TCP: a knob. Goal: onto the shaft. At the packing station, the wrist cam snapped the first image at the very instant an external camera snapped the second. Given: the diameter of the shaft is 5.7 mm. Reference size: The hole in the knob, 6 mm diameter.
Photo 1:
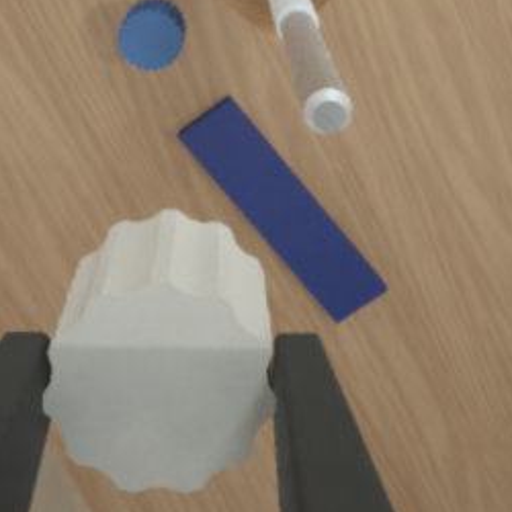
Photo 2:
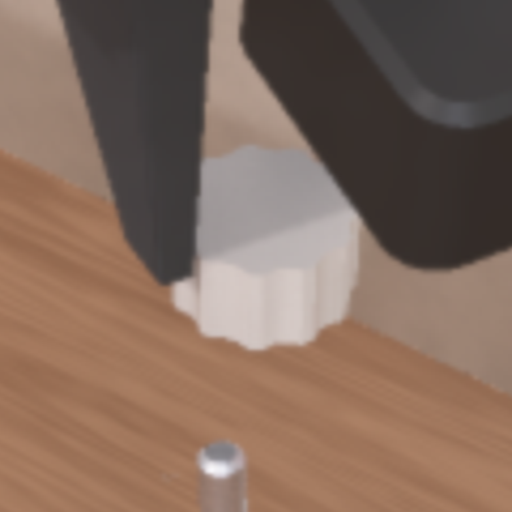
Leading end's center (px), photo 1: [170, 302]
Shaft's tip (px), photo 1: [329, 115]
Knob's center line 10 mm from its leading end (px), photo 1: [162, 367]
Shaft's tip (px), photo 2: [221, 452]
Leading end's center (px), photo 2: [263, 283]
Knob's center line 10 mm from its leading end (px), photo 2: [264, 226]
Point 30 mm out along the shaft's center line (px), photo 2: [214, 264]
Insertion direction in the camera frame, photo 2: [0.00, 0.77, 0.64]
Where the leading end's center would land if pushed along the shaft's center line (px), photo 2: [263, 288]
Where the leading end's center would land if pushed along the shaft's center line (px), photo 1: [170, 297]

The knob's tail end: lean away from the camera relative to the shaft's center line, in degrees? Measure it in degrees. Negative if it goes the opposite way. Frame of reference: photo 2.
-3

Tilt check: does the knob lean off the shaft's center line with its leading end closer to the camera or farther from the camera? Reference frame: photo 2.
Farther

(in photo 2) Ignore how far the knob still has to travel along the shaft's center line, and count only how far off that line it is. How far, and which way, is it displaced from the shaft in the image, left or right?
5.8 mm right

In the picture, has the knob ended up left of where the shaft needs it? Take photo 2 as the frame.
No

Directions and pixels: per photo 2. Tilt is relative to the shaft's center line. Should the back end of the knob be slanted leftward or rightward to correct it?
It should be slanted leftward.

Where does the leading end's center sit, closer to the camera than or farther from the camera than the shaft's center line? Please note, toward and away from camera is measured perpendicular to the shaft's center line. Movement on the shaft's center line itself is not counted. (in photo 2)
Farther

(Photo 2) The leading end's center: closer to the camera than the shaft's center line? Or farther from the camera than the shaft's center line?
Farther

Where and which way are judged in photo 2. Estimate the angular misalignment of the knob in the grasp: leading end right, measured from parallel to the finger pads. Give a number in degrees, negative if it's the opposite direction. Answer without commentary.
0

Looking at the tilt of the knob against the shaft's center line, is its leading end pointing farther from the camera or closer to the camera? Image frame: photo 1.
Farther
